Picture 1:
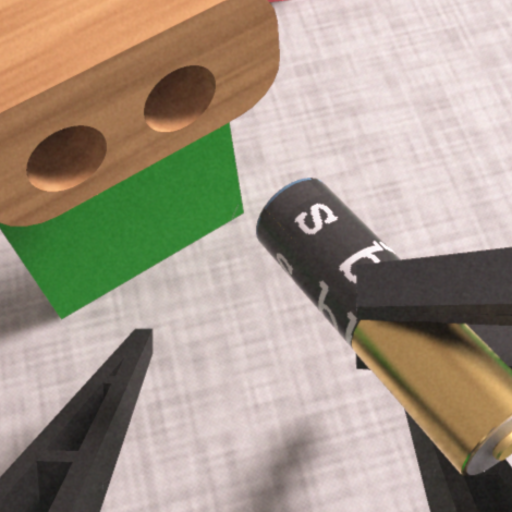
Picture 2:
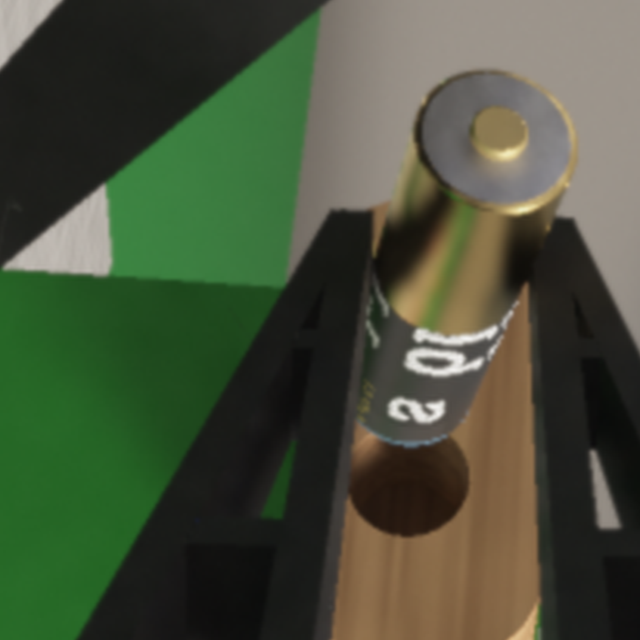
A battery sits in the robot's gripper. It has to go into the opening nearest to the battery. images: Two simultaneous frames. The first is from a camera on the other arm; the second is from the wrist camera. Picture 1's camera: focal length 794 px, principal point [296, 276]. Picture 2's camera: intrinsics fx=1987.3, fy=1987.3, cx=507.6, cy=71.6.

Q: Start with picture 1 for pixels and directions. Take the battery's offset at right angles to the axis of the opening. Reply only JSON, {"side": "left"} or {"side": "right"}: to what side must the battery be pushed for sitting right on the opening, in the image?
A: {"side": "left"}

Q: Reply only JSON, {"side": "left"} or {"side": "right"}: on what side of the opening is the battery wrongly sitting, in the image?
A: {"side": "right"}

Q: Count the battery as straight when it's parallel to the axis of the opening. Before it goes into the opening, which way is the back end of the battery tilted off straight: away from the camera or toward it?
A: The back end is tilted 8° toward the camera.

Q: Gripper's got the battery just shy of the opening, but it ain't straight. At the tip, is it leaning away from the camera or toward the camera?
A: Away
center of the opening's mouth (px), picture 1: [180, 99]
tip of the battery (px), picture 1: [291, 212]
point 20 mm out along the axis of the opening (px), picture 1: [240, 174]
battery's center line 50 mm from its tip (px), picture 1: [505, 441]
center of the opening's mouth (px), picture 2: [408, 477]
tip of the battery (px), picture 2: [407, 383]
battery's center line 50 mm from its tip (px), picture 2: [497, 137]
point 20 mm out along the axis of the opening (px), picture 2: [408, 406]
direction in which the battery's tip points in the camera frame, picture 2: [-0.19, 0.54, 0.82]
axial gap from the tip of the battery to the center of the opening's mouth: 31 mm
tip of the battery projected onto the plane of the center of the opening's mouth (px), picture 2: [407, 498]
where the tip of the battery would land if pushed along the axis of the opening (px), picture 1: [193, 92]
